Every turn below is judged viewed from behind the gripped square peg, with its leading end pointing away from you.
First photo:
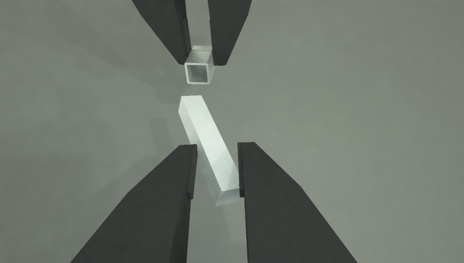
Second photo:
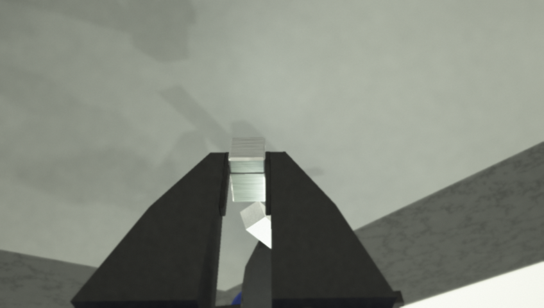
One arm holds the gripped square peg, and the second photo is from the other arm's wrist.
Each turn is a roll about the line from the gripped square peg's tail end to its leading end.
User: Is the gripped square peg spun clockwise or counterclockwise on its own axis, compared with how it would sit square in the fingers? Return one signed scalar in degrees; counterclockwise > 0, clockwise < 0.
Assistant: -19
